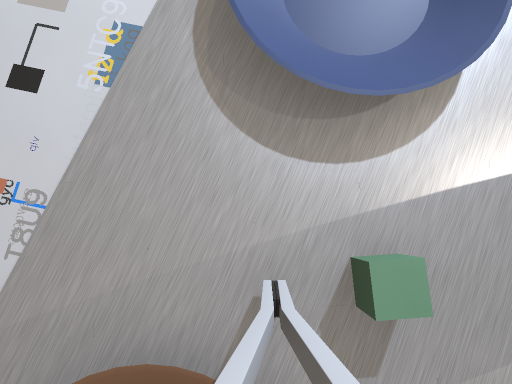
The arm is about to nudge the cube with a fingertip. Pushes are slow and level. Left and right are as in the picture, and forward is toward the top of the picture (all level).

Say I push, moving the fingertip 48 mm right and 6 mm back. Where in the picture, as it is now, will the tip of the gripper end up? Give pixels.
[365, 301]

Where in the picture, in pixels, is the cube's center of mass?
[387, 283]

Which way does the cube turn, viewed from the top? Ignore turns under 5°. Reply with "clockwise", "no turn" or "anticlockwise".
anticlockwise

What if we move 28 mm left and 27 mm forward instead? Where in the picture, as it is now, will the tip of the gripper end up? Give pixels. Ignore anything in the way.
[222, 237]

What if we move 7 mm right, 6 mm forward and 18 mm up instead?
[291, 283]

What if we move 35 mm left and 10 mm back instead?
[208, 308]

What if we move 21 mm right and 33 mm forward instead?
[312, 227]
